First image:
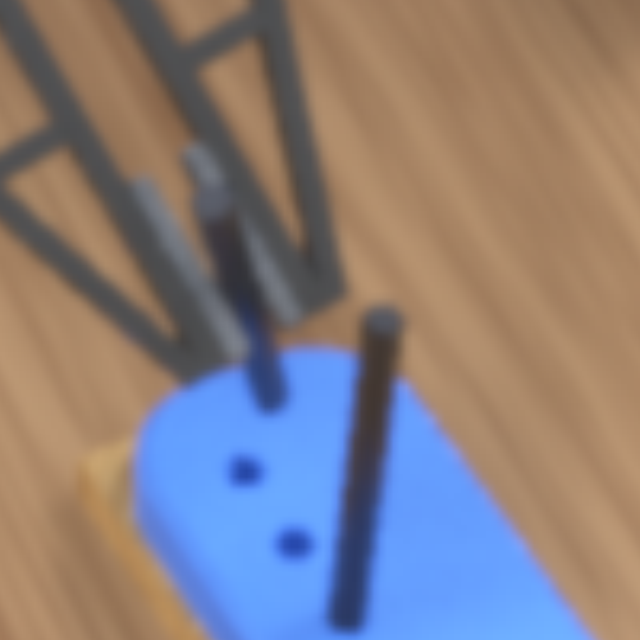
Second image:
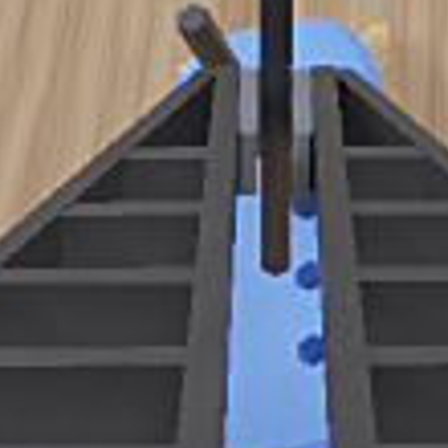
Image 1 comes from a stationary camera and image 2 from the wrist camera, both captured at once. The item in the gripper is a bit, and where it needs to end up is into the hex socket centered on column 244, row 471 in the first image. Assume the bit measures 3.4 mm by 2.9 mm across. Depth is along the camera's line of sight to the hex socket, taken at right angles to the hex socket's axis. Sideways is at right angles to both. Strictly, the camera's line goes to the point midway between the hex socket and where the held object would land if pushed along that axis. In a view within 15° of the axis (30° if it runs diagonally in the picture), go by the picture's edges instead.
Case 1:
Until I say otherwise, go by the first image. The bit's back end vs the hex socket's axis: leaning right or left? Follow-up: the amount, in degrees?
Left, 8°
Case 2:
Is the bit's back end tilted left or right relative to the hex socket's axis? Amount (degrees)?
Left, 8°
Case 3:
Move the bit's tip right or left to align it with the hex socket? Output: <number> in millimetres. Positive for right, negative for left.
-1.5
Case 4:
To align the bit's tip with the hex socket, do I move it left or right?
Left
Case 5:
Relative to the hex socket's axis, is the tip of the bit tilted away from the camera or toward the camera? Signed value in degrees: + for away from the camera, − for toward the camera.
20
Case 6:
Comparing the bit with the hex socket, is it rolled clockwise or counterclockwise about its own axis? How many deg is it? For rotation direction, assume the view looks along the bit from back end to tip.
Unclear from this view: probably between 18° clockwise and 14° counterclockwise. A closer look or another angle would help.
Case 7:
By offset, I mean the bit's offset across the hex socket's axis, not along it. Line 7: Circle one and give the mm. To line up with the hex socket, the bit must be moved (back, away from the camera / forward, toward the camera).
Back, away from the camera, 2.8 mm
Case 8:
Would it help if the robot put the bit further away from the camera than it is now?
Yes
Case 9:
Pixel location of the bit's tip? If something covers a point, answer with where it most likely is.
(271, 398)
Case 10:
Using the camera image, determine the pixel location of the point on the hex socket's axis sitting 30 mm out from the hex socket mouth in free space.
(268, 219)
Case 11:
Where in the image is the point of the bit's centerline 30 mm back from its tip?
(227, 252)
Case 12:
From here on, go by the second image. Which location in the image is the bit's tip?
(276, 264)
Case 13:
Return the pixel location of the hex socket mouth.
(313, 350)
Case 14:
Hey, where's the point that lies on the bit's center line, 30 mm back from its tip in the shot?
(275, 31)
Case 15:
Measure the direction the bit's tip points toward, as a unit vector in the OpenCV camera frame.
[0.00, 0.79, 0.61]
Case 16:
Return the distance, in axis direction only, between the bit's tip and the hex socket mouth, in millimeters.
12.6 mm
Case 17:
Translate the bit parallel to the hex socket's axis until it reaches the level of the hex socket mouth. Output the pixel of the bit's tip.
(314, 320)
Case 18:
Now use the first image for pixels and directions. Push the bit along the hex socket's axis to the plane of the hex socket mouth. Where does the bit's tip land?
(260, 500)
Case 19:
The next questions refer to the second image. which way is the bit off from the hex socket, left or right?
right
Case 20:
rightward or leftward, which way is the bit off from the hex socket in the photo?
rightward
